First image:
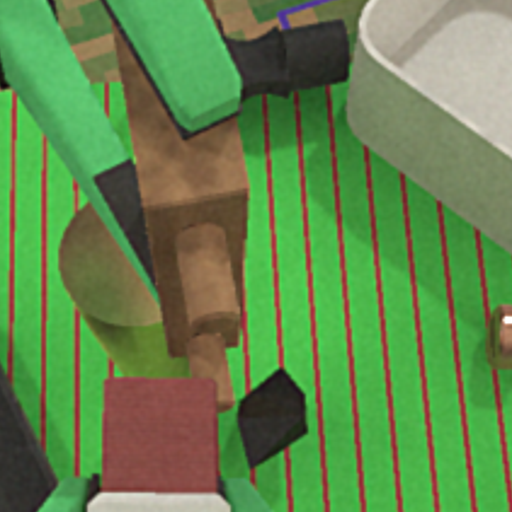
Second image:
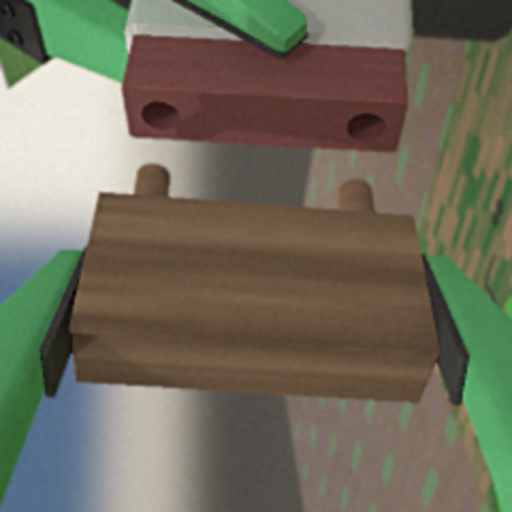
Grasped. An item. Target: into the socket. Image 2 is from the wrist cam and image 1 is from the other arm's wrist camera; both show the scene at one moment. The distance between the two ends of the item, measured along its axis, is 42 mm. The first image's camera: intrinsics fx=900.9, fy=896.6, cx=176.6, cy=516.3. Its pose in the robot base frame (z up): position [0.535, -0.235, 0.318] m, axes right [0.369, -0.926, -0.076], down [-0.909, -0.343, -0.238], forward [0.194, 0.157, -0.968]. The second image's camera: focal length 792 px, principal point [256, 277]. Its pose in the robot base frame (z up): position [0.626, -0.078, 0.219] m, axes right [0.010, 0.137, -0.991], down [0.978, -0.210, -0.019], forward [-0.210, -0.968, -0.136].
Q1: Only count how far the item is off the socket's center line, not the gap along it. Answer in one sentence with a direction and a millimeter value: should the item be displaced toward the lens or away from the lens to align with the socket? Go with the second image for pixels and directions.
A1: It should be displaced 8.2 mm toward the lens.

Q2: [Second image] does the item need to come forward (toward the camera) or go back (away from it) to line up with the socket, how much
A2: forward, 8.2 mm

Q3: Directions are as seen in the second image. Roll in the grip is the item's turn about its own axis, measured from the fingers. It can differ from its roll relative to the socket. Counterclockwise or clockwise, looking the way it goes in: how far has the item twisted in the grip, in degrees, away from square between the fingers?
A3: clockwise, 4.3 degrees

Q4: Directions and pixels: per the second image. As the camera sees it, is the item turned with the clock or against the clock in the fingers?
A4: with

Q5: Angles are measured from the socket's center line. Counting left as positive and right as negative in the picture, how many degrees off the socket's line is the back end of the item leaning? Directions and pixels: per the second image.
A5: -2.9°

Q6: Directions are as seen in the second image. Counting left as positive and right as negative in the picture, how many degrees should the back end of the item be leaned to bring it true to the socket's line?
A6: 2.9°

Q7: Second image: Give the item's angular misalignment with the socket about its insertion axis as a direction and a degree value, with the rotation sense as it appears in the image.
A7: clockwise 4.5 deg

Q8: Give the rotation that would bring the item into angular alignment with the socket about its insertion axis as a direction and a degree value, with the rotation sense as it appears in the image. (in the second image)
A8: anticlockwise 4.5 deg

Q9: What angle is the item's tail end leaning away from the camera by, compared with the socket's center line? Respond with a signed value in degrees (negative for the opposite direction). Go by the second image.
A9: -9.8

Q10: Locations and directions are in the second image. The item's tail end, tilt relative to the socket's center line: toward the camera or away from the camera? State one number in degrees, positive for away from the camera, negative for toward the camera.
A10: -9.8

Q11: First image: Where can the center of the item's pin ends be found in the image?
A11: [216, 374]

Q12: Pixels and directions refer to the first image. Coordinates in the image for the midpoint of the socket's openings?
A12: [157, 423]

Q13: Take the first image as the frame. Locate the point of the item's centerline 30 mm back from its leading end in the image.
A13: [181, 180]

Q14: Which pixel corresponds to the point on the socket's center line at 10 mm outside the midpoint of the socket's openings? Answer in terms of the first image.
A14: [158, 354]

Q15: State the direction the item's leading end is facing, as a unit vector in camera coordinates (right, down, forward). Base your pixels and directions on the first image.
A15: [0.16, 0.97, -0.16]

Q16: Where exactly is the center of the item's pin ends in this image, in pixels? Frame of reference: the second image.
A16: [255, 182]

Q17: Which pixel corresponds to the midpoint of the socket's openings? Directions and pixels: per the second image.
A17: [262, 121]

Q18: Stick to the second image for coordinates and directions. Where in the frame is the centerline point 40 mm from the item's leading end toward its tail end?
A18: [253, 358]

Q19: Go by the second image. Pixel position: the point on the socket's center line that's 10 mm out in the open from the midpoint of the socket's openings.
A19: [259, 164]

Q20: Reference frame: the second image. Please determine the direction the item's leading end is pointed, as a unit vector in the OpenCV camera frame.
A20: [0.00, -0.73, 0.69]

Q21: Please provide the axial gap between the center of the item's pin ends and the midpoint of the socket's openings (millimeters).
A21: 7.1 mm

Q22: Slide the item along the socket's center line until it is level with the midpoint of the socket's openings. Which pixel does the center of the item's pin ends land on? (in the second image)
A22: [257, 153]

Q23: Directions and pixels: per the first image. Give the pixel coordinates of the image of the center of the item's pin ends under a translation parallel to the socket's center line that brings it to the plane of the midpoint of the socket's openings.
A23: [216, 423]

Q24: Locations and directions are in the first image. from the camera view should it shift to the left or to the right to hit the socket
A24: to the left
